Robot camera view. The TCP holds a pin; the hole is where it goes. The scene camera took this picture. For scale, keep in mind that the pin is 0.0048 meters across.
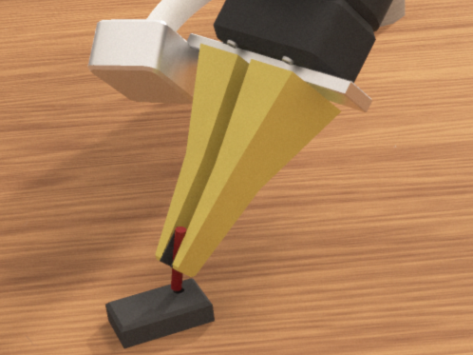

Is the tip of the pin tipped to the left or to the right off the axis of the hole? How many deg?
11 deg left
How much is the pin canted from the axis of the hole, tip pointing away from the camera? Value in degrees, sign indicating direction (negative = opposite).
5
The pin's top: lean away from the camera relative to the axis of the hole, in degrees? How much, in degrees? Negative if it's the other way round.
-5
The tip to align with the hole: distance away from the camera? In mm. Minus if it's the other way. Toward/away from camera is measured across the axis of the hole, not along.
0
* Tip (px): (176, 287)
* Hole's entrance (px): (178, 290)
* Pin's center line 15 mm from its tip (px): (178, 259)
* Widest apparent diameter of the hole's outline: 11 px
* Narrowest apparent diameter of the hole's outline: 6 px
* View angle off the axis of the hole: 58 deg
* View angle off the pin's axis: 54 deg
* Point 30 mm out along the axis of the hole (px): (169, 230)
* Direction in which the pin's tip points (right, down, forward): [-0.13, 0.80, 0.59]
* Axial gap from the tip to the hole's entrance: 2 mm
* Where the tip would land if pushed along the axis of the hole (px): (176, 291)
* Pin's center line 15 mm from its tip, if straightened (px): (171, 257)
